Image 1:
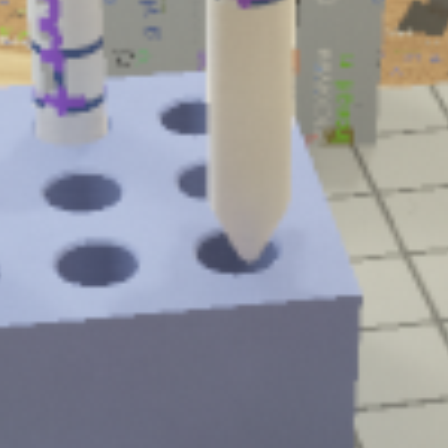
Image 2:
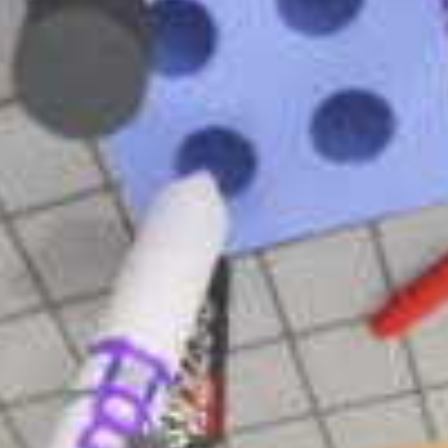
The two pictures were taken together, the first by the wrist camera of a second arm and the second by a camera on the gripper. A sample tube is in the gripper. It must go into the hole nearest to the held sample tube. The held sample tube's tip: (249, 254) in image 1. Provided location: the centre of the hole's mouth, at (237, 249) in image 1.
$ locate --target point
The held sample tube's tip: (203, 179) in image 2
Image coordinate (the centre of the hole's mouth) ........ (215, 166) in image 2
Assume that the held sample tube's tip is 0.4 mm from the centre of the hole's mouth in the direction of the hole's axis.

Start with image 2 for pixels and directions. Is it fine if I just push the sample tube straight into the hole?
No. Tilt the sample tube's back end 9.7° to the right, pivoting on its tip. Move the sample tube 1.8 mm to the right and 2.3 mm toward the viewer. Then guide it straight in.
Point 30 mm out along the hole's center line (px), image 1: (238, 80)
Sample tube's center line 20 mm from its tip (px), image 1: (249, 156)
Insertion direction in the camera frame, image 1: [0.02, 0.75, 0.66]
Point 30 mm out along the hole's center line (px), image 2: (208, 270)
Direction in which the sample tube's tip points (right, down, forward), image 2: [0.25, -0.70, 0.67]
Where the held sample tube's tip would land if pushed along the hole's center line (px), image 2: (203, 177)
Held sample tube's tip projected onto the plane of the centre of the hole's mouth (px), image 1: (249, 256)
